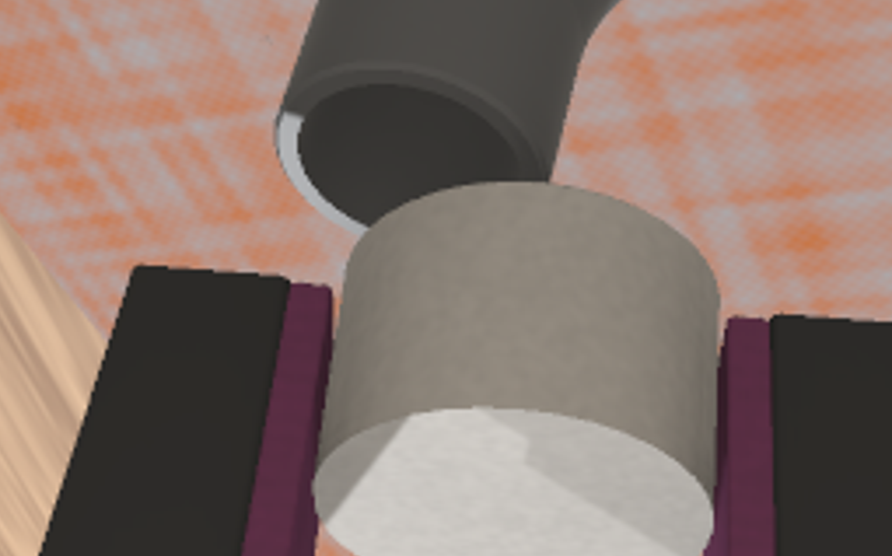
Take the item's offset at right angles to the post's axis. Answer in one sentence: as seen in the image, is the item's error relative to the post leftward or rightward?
Its error is rightward.
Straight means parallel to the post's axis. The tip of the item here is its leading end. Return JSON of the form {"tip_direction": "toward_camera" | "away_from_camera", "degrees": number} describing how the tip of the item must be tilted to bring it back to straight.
{"tip_direction": "away_from_camera", "degrees": 2}
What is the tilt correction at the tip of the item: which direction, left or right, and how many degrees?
Right, 7°
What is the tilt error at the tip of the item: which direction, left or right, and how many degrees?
Left, 7°
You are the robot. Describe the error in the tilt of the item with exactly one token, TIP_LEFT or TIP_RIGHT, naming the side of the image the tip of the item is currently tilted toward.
TIP_LEFT
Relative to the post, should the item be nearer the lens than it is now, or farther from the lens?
Nearer
